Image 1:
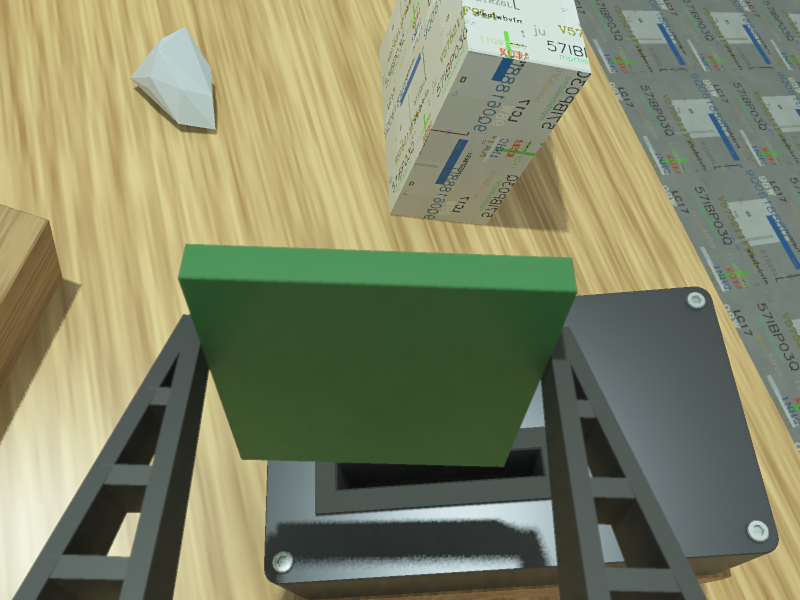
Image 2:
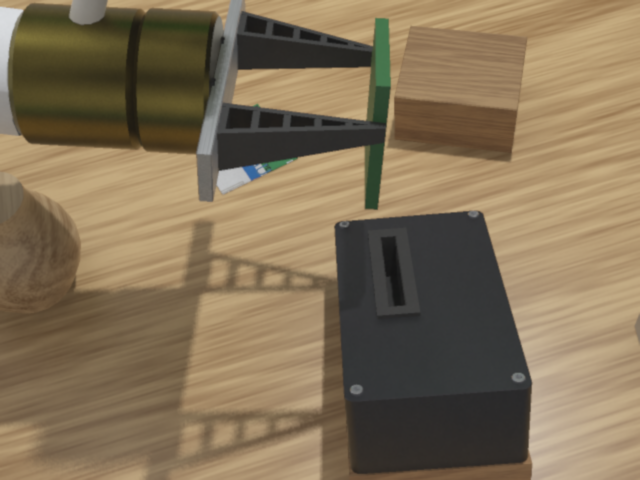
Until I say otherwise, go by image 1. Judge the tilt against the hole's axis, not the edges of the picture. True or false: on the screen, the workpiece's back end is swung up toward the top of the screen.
True

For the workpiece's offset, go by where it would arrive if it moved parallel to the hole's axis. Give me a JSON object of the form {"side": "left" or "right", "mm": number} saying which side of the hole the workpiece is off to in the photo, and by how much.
{"side": "left", "mm": 13}

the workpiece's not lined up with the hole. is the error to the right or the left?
to the left

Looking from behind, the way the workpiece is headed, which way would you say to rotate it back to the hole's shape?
Counterclockwise.

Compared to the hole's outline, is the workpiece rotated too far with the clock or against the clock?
with

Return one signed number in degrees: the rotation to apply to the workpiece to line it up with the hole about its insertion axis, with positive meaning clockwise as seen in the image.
-3

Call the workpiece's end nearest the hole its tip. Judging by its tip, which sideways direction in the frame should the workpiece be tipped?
Right

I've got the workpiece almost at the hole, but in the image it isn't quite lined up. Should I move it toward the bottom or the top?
top
